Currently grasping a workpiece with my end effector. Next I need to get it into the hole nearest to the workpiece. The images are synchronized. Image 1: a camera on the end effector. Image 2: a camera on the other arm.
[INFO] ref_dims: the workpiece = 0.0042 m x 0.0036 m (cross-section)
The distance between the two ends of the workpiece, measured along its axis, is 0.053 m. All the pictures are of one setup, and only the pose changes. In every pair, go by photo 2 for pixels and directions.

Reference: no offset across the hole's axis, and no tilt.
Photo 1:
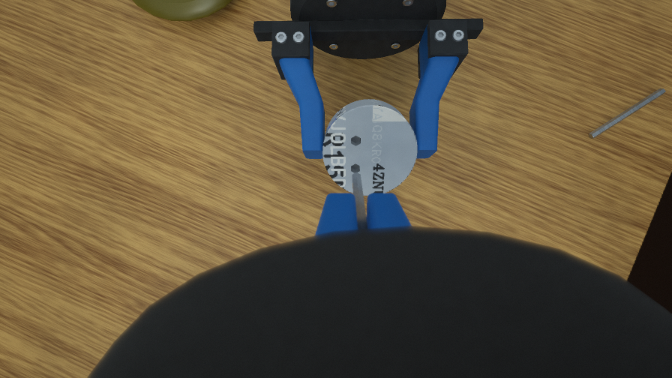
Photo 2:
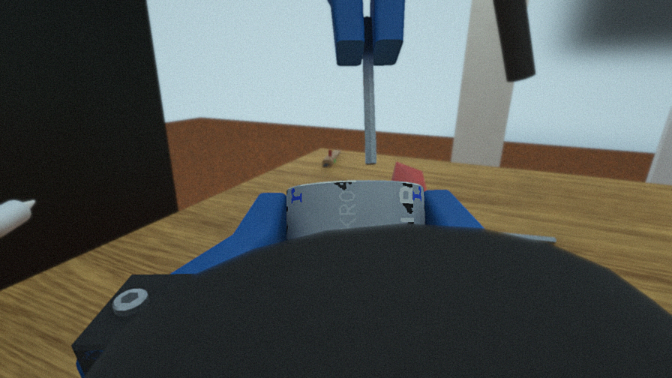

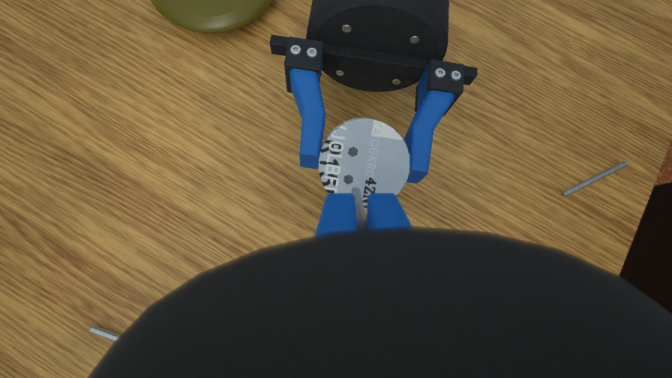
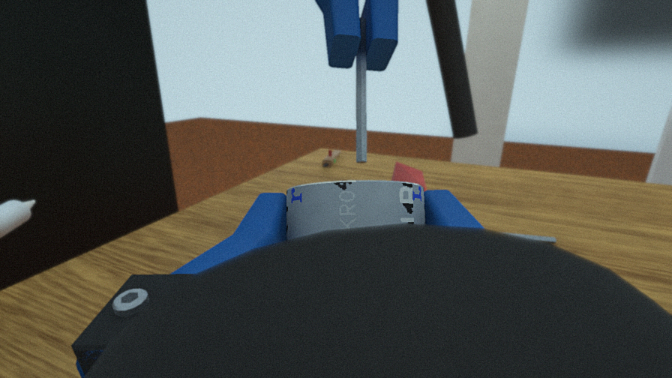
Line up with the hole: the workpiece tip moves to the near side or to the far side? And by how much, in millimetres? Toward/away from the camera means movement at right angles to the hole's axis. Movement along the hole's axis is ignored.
2.0 mm to the near side
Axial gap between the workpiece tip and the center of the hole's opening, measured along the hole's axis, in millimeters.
10.8 mm
